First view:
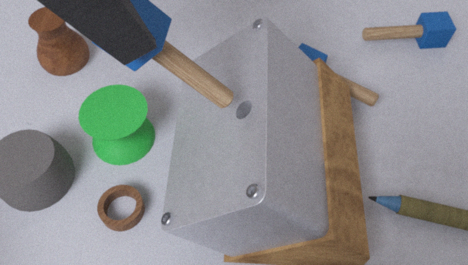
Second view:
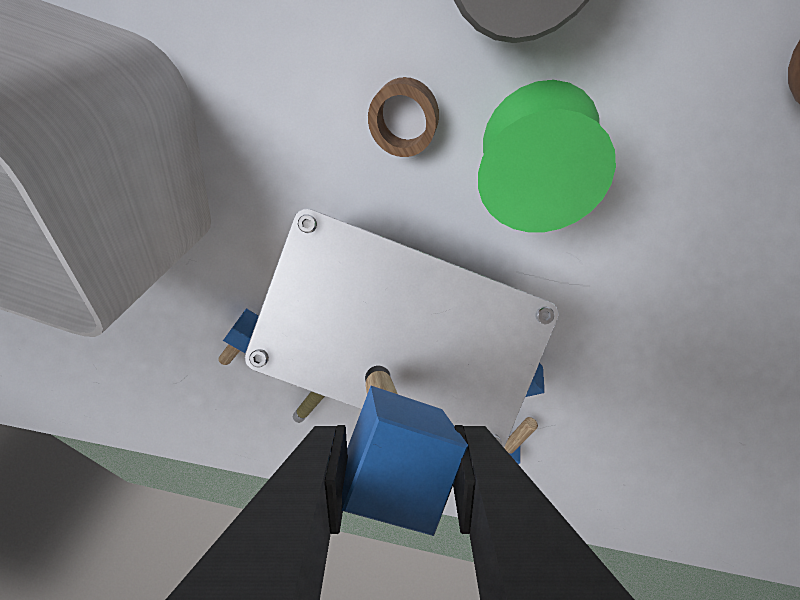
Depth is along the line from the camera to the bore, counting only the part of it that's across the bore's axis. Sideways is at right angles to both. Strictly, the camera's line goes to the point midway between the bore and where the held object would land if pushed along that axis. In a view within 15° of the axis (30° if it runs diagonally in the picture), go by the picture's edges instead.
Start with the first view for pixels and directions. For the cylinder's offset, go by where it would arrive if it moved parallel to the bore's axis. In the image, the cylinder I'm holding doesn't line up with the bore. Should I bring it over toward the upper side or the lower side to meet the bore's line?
upper
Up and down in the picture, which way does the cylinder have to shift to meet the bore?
Up
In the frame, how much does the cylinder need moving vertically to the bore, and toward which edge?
1 mm, toward the top edge
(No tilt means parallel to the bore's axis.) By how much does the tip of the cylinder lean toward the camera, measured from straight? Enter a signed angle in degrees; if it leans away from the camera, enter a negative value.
6°
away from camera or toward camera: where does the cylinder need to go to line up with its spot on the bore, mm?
toward camera, 1 mm
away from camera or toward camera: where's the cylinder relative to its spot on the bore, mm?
away from camera, 1 mm
